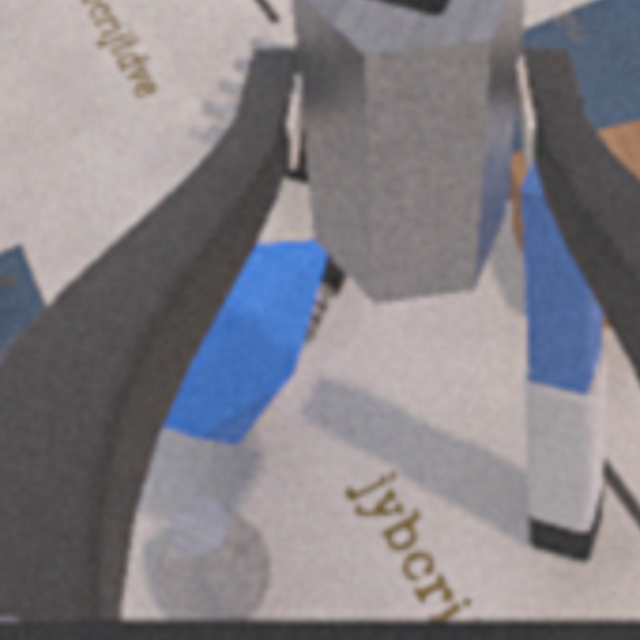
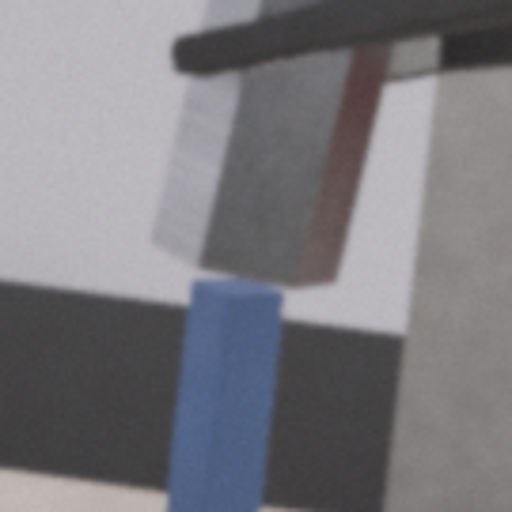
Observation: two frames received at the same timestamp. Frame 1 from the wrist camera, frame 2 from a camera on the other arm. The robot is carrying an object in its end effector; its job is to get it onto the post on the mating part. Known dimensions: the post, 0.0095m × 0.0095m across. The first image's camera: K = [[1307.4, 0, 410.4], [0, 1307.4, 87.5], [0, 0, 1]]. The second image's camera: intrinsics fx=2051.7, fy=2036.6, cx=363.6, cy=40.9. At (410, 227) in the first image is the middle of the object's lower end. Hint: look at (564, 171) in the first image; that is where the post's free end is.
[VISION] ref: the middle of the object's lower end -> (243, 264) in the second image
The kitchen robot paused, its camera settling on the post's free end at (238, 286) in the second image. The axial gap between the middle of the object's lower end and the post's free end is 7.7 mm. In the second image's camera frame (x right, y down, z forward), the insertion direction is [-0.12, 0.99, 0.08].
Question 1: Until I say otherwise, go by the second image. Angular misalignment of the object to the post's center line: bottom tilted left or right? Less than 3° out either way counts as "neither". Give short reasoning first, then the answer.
Bottom at (243, 264)
20 mm back along its center line: (281, 106)
If it were straight, that would be at (261, 103)
The difference has a component of 19.7 px right
At about 8.26 px/mm, that's 19.7 / 8.26 = 2.4 mm
Its back end leans asin(2.4 / 20) = 7° that way, so its bottom points left
Answer: left
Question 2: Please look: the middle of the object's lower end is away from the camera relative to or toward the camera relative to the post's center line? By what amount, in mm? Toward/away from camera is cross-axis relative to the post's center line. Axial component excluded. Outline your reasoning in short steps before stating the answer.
The second image: bottom at (243, 264), post at (238, 286)
The first image: bottom at (410, 227), post at (564, 171)
Let g be the gap along the axis, d the offset away from the second image's camera, and s the offset to the right in the second image
s ≈ 0.4 mm
In the second image it looks 2.7 mm out along the axis: 0.98 g + 0.2 d = 2.7
In the first image it looks -18.4 mm across the axis (right is positive): 0.76 d + 0.65 s = -18.4
Solving: g = 7.8 mm, d = -24.6 mm
Answer: 24.6 mm toward
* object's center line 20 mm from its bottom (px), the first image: (410, 120)
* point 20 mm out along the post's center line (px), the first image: (563, 59)
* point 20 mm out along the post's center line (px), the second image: (254, 140)
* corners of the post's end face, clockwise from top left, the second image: (189, 279), (248, 277), (287, 293), (227, 295)
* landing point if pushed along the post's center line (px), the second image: (236, 326)
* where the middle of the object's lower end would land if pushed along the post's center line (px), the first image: (416, 268)
